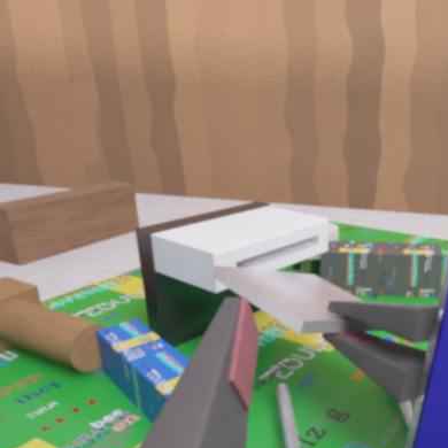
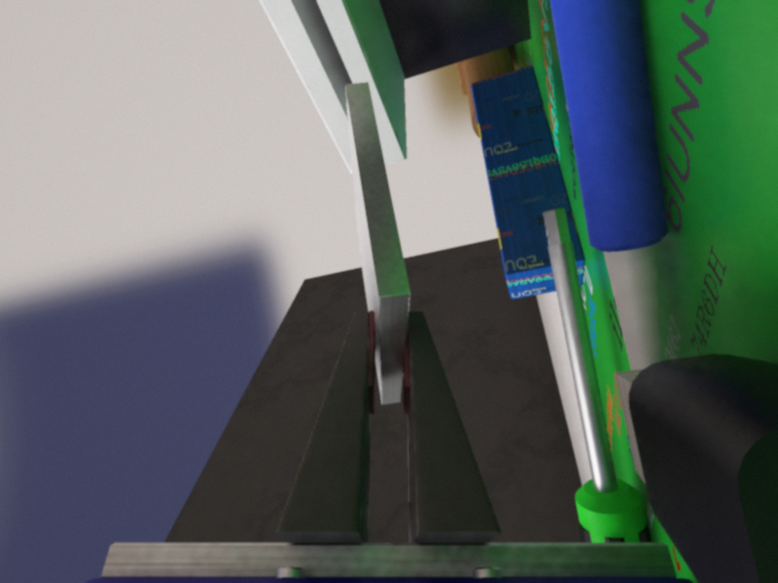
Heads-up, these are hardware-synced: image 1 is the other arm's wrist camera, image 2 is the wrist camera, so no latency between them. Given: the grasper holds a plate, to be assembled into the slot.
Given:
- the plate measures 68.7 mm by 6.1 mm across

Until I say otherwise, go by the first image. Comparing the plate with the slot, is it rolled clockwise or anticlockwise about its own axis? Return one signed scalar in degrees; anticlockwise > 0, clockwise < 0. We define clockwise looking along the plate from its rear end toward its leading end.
-19
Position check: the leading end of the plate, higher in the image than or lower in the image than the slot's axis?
lower
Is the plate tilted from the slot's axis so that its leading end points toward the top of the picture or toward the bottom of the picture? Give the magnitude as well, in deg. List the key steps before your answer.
Leading end at [267, 275]
50 mm back along its center line: [333, 313]
If it were straight, that would be at [343, 299]
The difference has a component of 16.6 px toward the bottom of the picture
At about 2.12 px/mm, that's 16.6 / 2.12 = 7.8 mm
Its rear end leans asin(7.8 / 50) = 9° that way, so its leading end points toward the top of the picture
Answer: up, 9°
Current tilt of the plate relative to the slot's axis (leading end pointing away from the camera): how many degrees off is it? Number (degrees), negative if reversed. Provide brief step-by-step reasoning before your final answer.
Leading end at [267, 275]
50 mm back along its center line: [333, 313]
If it were straight, that would be at [343, 299]
The difference has a component of 3.4 px nearer to the camera
At about 1.2 px/mm, that's 3.4 / 1.2 = 2.8 mm
Its rear end leans asin(2.8 / 50) = 3° that way, so its leading end points further from the camera
Answer: 3
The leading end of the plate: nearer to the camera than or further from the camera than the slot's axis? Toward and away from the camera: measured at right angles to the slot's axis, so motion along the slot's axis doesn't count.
nearer
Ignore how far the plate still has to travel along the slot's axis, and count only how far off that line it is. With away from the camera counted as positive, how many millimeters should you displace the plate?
29.5 mm
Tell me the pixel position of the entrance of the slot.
[281, 252]
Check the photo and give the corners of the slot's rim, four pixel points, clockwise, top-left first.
[236, 262], [318, 234], [318, 244], [236, 273]
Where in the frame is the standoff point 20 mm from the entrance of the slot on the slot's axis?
[306, 259]
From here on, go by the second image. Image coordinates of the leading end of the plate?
[362, 177]
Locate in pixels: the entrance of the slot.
[323, 44]
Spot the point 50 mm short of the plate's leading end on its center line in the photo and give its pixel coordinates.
[384, 314]
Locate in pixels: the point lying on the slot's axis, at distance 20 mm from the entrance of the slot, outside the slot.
[317, 83]
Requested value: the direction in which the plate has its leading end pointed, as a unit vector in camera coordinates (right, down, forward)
[-0.15, -0.85, 0.50]
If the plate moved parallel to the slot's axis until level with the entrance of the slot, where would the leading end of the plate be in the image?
[364, 134]
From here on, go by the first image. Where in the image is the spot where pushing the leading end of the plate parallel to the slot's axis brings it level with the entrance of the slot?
[238, 266]
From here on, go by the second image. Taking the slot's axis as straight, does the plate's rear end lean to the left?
no
